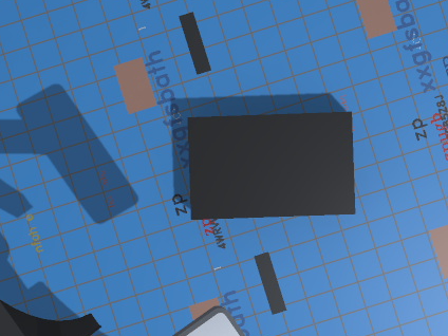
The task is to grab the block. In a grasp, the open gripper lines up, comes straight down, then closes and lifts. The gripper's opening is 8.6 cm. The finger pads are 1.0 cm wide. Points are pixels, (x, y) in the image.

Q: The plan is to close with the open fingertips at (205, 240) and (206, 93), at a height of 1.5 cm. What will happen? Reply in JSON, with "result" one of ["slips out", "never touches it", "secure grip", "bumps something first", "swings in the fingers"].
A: {"result": "secure grip"}
